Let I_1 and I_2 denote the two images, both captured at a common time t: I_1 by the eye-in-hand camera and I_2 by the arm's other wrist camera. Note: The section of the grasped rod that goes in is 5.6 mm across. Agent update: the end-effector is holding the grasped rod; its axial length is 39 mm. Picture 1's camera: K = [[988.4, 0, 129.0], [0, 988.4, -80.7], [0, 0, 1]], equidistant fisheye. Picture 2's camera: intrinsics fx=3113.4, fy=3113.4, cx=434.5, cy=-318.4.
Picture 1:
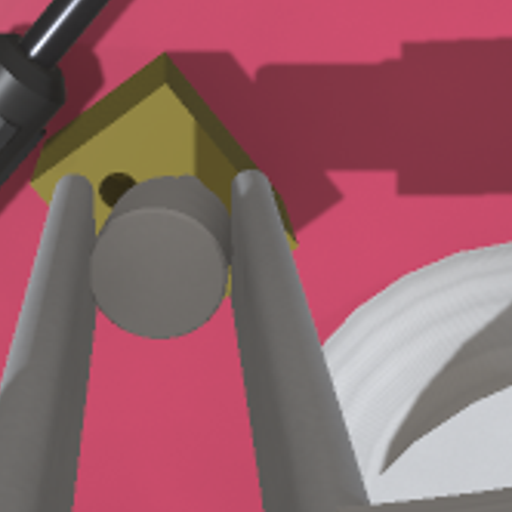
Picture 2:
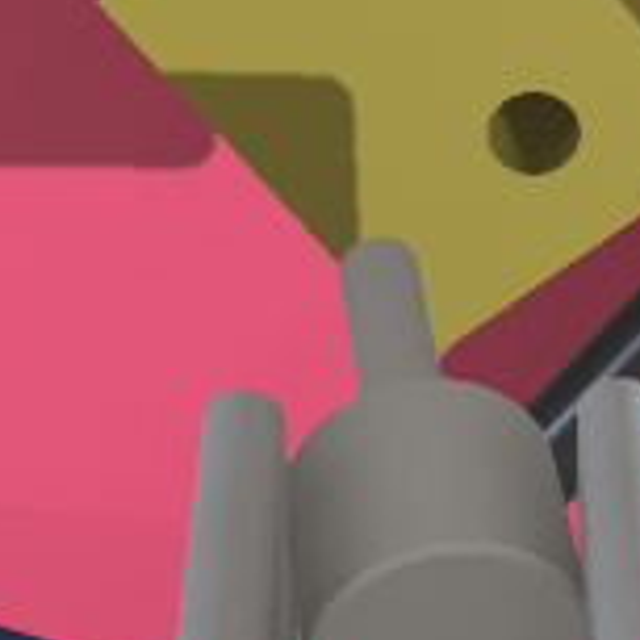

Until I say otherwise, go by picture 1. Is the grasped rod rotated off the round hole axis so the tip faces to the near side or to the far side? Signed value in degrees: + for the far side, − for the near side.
5
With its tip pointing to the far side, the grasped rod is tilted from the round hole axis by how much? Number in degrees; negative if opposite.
5
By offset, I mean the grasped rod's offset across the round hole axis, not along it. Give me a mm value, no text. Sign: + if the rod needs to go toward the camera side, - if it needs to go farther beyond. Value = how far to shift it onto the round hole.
-4.3
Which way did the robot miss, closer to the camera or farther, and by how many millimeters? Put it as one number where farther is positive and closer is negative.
-4.3 mm
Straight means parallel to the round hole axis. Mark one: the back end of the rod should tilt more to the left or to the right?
right
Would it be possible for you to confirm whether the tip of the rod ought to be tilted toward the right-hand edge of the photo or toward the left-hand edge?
It ought to be tilted toward the left-hand edge.
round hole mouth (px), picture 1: (119, 191)
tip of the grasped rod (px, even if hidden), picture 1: (187, 190)
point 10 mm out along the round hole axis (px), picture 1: (116, 212)
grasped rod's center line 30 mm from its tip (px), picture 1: (164, 252)
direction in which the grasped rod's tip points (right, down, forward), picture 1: [0.15, 0.00, 0.99]
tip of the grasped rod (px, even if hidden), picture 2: (377, 264)
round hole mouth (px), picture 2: (533, 133)
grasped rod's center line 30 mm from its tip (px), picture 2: (432, 557)
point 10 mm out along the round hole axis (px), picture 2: (537, 203)
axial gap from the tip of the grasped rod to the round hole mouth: 10.8 mm
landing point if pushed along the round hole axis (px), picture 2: (380, 186)
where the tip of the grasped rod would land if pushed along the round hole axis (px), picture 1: (185, 167)
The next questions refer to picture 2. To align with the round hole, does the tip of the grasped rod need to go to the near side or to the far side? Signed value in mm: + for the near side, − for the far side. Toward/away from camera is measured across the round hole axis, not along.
4.1
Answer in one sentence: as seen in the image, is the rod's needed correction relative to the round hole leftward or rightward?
Its needed correction is rightward.
